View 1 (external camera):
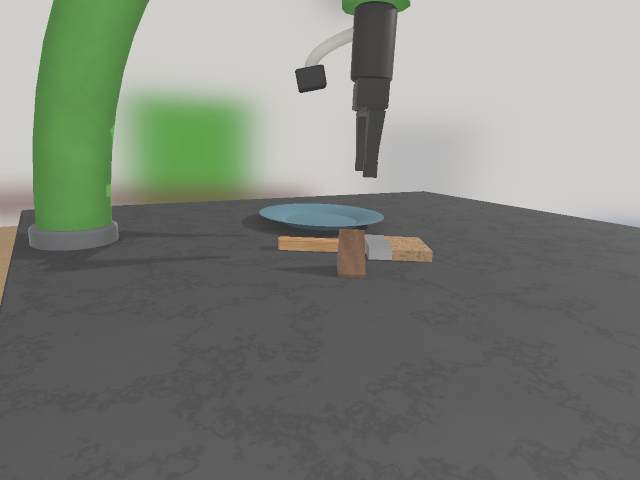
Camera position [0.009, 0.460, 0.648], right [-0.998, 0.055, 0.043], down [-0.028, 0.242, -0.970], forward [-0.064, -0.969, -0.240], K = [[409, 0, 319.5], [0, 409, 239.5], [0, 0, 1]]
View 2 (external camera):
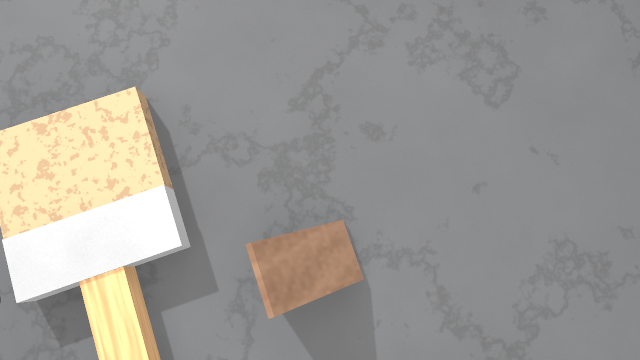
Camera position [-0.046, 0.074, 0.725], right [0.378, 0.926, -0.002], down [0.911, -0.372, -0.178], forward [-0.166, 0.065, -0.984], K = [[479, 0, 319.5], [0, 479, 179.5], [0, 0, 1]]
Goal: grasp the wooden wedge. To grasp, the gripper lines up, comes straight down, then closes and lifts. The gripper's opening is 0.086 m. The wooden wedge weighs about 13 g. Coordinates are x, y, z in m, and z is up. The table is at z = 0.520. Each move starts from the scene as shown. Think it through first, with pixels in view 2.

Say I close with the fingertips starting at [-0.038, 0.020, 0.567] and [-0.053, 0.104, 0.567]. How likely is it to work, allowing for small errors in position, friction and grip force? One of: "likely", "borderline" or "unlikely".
Open fingertips: [172, 357] and [399, 212]
Their height above the table: 0.047 m
Way in: clear.
Between the pads: nothing. They close 0.008 m short of it.
Answer: unlikely

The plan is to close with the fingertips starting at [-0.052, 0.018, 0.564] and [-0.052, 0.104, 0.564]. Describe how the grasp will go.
Open fingertips: [155, 316] and [396, 215]
Their height above the table: 0.044 m
Way in: clear.
Between the pads: nothing. They close 0.004 m short of it.
Answer: The fingers miss it, and close on air.
